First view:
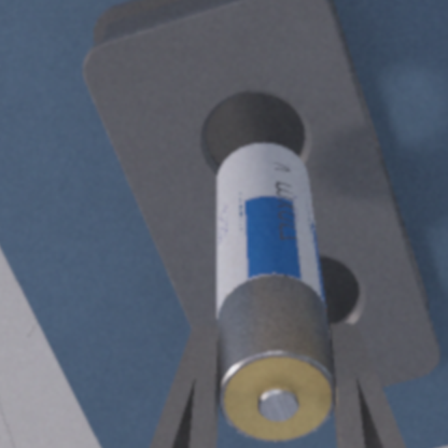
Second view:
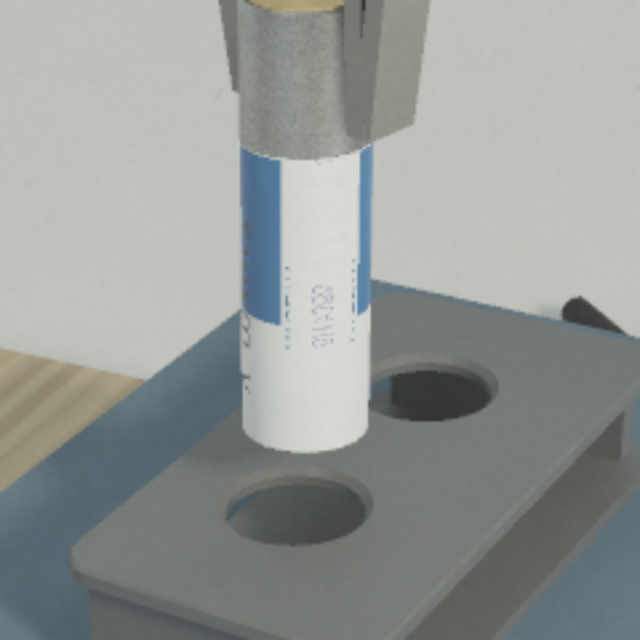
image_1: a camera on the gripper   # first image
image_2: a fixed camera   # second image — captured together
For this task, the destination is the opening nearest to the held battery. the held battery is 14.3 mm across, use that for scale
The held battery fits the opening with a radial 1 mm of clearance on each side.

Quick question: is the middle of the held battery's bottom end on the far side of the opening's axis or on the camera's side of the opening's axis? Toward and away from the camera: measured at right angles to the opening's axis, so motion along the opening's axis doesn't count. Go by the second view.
far side
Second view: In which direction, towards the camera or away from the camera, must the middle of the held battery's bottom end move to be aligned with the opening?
towards
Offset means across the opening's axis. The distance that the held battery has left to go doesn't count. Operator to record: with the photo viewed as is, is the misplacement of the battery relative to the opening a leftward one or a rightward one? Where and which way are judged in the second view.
Rightward
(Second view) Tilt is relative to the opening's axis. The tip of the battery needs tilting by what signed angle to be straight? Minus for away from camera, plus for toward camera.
-2°
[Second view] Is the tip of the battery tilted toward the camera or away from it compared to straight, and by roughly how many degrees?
Toward the camera, 2°
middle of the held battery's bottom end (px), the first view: (262, 181)
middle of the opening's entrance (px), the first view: (256, 140)
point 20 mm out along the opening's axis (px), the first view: (257, 202)
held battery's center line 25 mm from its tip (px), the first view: (269, 276)
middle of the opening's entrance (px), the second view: (294, 504)
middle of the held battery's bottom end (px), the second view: (305, 426)
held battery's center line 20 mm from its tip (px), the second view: (305, 263)
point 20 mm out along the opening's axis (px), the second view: (292, 349)
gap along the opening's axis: 8.9 mm
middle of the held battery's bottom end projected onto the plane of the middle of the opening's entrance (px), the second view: (306, 493)
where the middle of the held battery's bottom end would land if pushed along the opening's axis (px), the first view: (261, 154)
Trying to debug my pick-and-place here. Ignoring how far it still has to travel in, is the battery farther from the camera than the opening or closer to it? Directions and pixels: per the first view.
Farther
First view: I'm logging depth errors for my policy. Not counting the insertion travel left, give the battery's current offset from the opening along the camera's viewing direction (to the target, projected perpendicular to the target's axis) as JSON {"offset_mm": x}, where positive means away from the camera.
{"offset_mm": 2.6}
